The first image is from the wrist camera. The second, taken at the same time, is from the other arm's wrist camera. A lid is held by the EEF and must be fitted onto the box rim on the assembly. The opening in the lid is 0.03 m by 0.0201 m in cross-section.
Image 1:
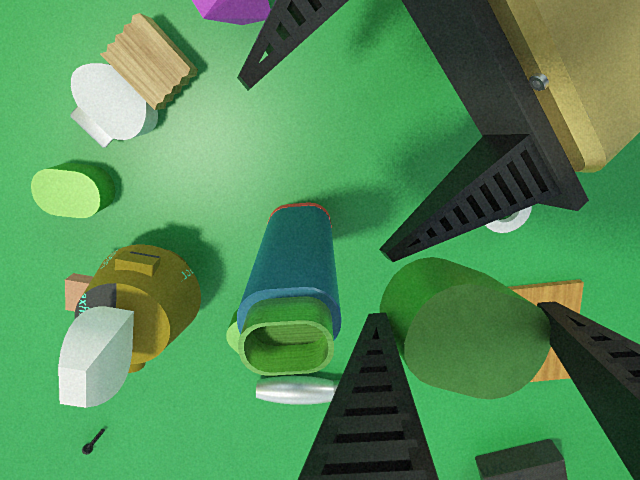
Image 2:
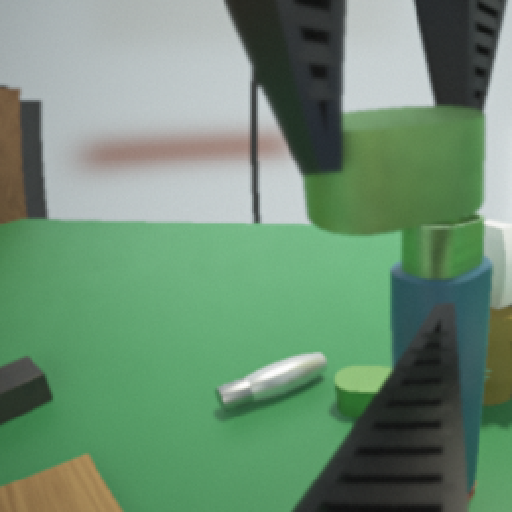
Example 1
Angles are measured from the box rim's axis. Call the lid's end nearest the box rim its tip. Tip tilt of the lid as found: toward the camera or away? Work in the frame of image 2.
As found, the tip is tilted 10° away from the camera.
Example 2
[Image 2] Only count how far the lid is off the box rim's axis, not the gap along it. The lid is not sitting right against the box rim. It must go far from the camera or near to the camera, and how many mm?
Far from the camera, by 45.4 mm.
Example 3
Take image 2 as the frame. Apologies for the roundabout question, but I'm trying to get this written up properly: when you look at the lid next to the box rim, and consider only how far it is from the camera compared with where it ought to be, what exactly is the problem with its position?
It's too close to the camera
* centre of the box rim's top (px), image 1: (286, 348)
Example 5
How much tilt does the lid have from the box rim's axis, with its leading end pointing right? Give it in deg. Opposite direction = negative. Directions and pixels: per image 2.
2
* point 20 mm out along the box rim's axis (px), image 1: (280, 396)
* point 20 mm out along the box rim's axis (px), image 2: (446, 151)
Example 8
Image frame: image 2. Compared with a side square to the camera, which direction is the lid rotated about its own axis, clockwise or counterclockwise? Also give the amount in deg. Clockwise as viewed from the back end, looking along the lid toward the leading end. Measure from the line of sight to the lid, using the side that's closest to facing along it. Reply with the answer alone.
counterclockwise, 23°
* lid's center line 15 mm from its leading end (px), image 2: (393, 128)
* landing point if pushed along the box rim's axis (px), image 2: (396, 262)
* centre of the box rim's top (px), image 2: (444, 218)
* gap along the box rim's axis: 1.14 cm
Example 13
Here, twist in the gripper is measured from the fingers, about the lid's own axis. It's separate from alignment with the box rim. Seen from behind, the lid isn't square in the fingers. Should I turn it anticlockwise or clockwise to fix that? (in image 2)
anticlockwise
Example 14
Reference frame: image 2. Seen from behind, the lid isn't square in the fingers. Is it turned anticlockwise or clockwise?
clockwise
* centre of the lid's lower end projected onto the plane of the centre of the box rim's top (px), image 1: (431, 287)
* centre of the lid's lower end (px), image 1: (443, 309)
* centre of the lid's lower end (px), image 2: (396, 205)
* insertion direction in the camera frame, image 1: [0.01, -0.36, 0.93]
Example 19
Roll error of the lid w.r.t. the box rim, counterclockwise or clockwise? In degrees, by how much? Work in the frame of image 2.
clockwise, 26°
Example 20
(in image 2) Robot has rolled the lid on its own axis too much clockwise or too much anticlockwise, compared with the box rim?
clockwise
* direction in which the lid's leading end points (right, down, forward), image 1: [-0.15, -0.28, 0.95]
